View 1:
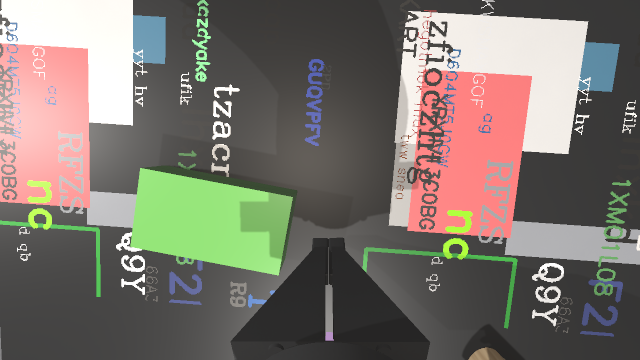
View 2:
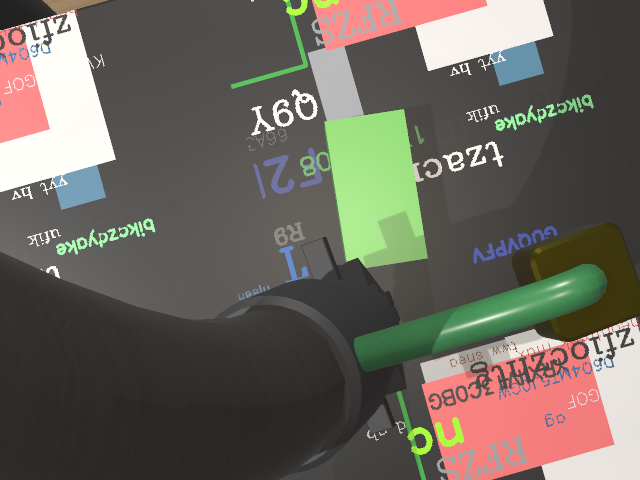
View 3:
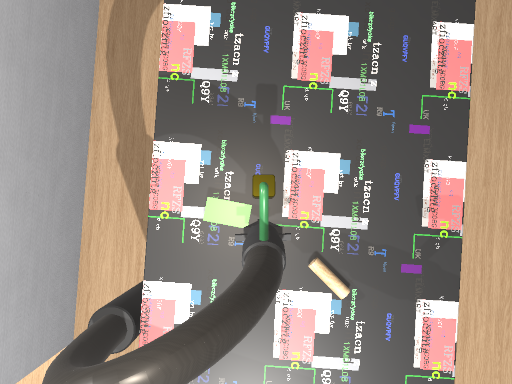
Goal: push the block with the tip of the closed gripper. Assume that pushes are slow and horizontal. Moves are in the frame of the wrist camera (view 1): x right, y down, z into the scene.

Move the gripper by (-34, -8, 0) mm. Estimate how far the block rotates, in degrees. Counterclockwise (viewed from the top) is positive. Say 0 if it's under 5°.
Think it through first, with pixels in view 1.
The push goes from (328, 242) to (270, 228).
In view 1, it goes mostly left.
The center of mass is at (218, 217).
The push's line passes through the center of mass.
Pushing left, through the center of mass, slides it with almost no turn.
Answer: 0

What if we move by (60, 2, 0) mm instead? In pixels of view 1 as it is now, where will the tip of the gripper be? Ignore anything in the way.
(431, 245)

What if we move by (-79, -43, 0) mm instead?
(193, 168)

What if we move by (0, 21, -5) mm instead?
(328, 280)

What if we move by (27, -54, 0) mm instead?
(375, 150)
